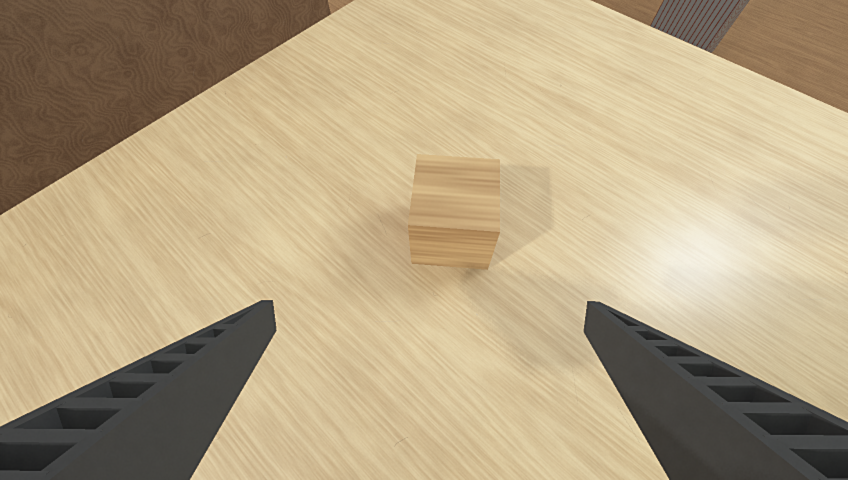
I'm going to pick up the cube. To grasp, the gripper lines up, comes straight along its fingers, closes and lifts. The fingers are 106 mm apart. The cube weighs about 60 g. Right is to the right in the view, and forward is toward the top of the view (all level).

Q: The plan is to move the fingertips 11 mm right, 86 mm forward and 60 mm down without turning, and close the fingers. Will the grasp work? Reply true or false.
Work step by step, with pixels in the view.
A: Open fingertips: (356, 202) and (539, 202)
Their height above the table: 27 mm
Way in: clear.
The fingers overlap it by 33 mm from their tips.
Width at the pads: 48 mm
Once gripped, the pads press on it head-on.
Weight: about 60 g
Center of mass: (453, 213)
The pads can hold that.
Answer: true
